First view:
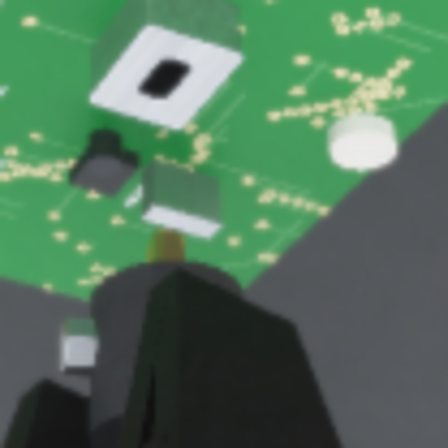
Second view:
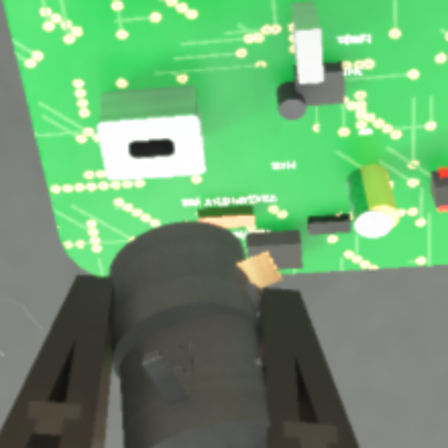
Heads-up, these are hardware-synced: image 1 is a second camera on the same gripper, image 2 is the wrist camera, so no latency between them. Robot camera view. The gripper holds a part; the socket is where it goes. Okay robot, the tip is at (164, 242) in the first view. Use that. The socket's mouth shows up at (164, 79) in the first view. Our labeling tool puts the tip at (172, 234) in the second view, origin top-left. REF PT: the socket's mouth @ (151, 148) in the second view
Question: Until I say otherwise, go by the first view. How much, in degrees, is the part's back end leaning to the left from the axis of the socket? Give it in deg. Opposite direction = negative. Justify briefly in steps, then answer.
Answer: Tip at (164, 242)
10 mm back along its center line: (167, 347)
If it were straight, that would be at (166, 341)
The difference has a component of 1.0 px to the right
At about 11.08 px/mm, that's 1.0 / 11.08 = 0.1 mm
Its back end leans asin(0.1 / 10) = 1° that way, so its tip points to the left
So: -1

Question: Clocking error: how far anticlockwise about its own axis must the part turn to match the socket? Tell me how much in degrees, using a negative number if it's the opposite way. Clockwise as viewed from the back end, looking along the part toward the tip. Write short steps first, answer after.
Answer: Across its tip, its midline runs from (149, 241) to (179, 243)
Matched to the socket, that would run from (150, 239) to (178, 245)
So it's rolled about 17° anticlockwise
So: -17

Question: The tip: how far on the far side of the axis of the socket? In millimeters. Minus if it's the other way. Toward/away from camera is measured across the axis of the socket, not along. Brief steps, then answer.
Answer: The first view: tip at (164, 242), socket at (164, 79)
The second view: tip at (172, 234), socket at (151, 148)
Let g be the gap along the axis, d the offset away from the first view's camera, and s the offset to the right in the first view
s ≈ -0.4 mm
In the first view it looks 15.3 mm out along the axis: 0.79 g + 0.61 d = 15.3
In the second view it looks 10.5 mm out along the axis: 0.7 g - 0.43 d - 0.58 s = 10.5
Solving: g = 16.8 mm, d = 3.4 mm
So: 3.4

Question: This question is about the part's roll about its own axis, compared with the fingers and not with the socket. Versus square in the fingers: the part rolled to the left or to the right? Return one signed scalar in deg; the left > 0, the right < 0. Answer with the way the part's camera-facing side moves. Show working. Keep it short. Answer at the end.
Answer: Across its tip, its midline runs from (149, 241) to (179, 243)
Square in the fingers, that would run from (151, 238) to (176, 246)
So it's rolled about 26° to the left
So: 26

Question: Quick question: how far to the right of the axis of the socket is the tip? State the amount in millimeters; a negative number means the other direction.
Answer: -0.4

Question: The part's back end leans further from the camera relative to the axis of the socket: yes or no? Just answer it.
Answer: Yes

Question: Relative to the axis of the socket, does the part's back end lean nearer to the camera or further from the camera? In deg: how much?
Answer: Further, 7 deg
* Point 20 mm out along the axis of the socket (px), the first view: (169, 254)
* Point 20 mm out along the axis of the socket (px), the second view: (148, 262)
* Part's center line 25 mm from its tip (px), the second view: (194, 406)
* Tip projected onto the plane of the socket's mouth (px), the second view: (172, 140)
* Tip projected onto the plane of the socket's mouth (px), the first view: (161, 98)

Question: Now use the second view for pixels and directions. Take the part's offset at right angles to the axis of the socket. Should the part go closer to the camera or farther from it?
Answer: Farther

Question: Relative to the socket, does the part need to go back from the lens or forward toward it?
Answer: Back from the lens, 1.6 mm.
